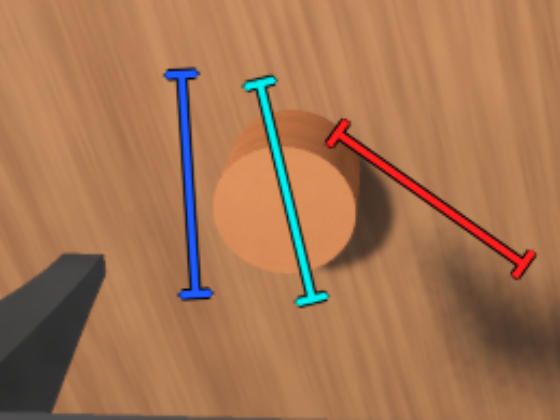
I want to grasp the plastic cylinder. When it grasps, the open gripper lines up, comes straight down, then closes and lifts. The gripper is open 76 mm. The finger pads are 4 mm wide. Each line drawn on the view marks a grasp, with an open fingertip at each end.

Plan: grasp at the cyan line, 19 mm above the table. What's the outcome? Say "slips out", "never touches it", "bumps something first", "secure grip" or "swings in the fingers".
secure grip
